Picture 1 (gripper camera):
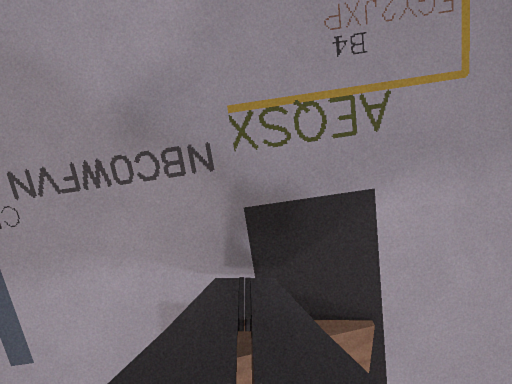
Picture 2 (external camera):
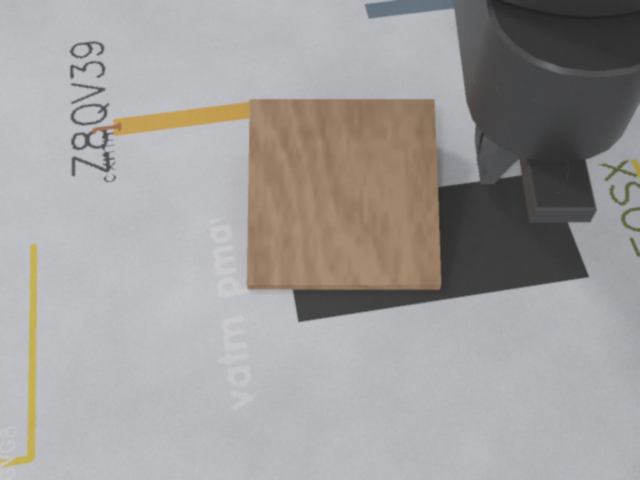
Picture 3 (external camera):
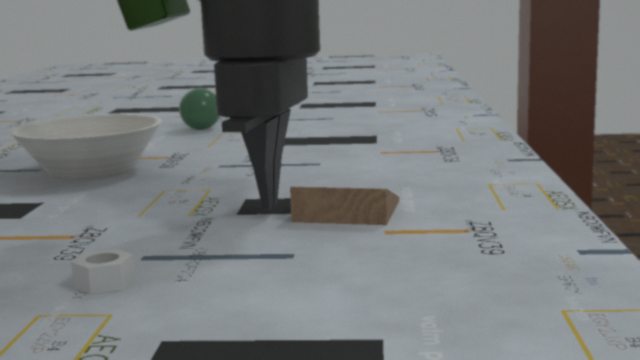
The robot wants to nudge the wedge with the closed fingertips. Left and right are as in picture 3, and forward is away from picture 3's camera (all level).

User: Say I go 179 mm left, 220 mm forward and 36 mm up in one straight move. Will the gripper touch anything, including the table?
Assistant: Yes
